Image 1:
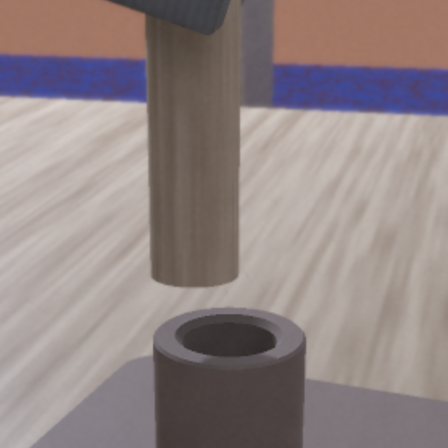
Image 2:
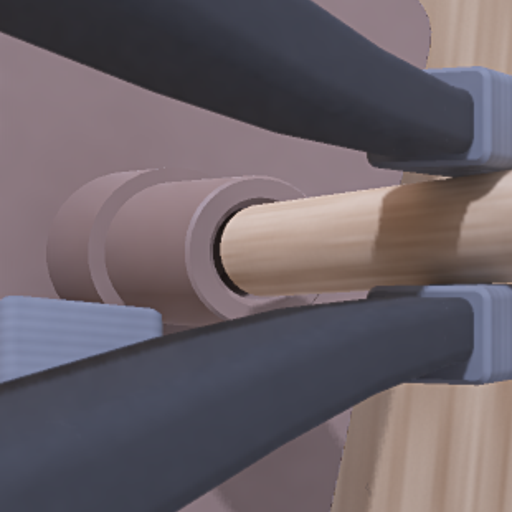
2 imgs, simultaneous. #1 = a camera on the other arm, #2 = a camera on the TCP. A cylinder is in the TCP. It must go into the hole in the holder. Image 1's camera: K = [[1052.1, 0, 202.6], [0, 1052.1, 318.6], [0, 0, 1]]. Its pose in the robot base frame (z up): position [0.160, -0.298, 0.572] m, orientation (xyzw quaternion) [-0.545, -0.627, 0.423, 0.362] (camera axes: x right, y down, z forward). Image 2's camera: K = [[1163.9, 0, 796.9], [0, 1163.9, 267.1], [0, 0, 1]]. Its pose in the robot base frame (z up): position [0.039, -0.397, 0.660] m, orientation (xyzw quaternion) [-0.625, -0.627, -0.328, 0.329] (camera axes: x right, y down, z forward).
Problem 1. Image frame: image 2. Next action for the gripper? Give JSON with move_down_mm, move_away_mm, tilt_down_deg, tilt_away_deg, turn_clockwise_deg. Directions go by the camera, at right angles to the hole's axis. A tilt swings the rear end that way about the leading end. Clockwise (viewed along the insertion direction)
{"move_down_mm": 0.2, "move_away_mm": 4.4, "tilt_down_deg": 3, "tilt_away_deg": 0, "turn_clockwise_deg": 0}
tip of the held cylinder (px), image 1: (194, 274)
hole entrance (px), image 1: (229, 334)
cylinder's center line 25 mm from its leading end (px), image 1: (193, 72)
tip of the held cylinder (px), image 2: (265, 250)
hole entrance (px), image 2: (263, 252)
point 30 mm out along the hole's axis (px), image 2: (412, 250)
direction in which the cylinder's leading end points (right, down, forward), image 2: [-0.82, 0.05, 0.57]
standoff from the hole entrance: 8.0 mm
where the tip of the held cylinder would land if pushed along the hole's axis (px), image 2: (229, 251)
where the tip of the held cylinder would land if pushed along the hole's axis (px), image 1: (195, 332)
